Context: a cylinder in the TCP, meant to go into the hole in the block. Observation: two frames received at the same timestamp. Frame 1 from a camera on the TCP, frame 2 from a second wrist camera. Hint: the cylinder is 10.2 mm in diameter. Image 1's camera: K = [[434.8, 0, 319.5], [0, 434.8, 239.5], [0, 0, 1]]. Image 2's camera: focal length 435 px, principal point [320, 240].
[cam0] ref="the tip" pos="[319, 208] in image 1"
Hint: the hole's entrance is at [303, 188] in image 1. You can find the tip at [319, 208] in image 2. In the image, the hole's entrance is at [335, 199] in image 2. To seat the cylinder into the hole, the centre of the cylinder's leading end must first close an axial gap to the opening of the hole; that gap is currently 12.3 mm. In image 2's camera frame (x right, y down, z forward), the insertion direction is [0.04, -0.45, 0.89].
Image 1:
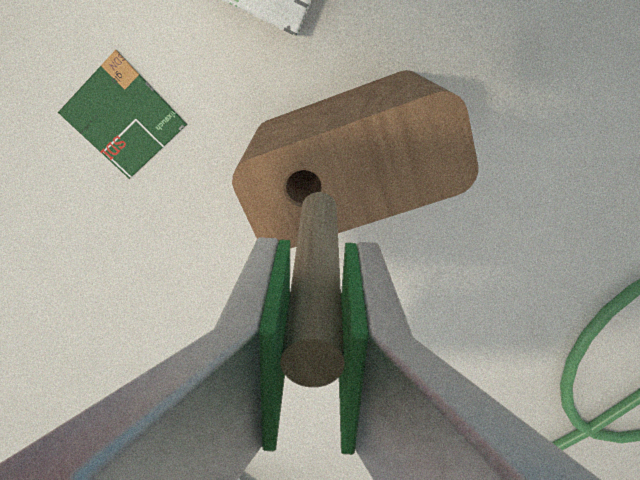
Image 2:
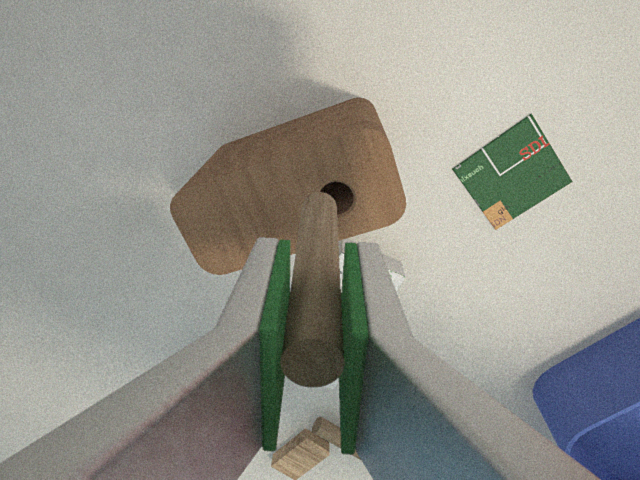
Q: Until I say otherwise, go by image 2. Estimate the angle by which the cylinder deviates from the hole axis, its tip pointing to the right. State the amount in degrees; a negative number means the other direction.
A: -1
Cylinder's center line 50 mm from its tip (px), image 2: [314, 310]
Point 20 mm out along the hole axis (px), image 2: [335, 225]
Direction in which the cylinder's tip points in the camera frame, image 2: [0.02, -0.45, 0.89]
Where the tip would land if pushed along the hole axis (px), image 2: [320, 193]
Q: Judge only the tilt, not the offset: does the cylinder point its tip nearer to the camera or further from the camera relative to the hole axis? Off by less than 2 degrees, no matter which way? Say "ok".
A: ok
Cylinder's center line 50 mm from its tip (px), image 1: [314, 310]
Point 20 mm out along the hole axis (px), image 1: [301, 213]
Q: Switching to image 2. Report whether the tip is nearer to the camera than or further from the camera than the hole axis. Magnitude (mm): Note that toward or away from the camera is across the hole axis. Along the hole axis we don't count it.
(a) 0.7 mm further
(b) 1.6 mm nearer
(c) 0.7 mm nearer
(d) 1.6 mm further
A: b
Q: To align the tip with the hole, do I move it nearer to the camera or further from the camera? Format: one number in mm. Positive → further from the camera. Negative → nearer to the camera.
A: 1.6
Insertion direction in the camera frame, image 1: [-0.01, -0.45, 0.89]
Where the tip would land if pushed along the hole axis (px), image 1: [319, 193]
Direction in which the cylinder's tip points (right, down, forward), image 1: [0.02, -0.45, 0.89]
